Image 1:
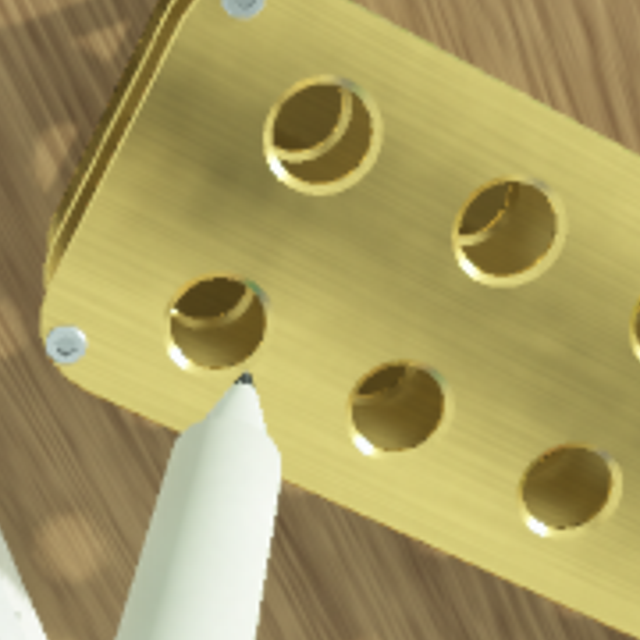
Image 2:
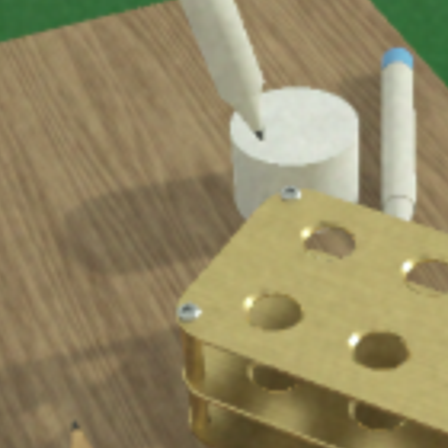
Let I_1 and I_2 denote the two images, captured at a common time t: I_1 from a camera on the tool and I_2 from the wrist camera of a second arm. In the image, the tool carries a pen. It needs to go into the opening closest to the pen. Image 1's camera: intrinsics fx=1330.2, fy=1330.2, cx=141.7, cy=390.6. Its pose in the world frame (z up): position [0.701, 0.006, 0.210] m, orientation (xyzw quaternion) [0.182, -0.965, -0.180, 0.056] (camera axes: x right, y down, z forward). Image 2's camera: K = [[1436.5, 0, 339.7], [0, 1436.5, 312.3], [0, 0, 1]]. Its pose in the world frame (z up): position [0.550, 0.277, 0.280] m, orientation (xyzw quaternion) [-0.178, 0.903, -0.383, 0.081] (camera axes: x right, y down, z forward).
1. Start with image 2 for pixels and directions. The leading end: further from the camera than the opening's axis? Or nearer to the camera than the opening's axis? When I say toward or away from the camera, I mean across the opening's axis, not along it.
further
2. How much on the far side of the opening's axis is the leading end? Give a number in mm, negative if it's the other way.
9.7
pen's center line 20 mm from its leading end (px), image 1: (221, 484)
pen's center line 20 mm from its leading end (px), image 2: (236, 75)
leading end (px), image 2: (261, 139)
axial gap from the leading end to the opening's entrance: 43.7 mm
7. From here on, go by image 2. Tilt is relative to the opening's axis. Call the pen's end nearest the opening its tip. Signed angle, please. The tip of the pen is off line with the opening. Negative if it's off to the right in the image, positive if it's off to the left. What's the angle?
-13.4°
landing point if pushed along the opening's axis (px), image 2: (270, 282)
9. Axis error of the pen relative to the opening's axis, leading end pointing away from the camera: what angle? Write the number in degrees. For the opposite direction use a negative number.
7.3
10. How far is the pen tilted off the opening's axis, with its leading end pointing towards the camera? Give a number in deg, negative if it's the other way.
-7.3
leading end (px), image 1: (246, 375)
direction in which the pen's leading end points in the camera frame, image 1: [0.18, -0.49, 0.85]
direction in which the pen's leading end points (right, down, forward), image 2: [0.23, 0.60, 0.77]
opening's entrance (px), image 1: (218, 326)
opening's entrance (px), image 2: (274, 309)
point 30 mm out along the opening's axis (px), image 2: (269, 213)
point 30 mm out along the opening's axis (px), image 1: (244, 411)
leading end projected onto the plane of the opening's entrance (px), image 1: (208, 257)
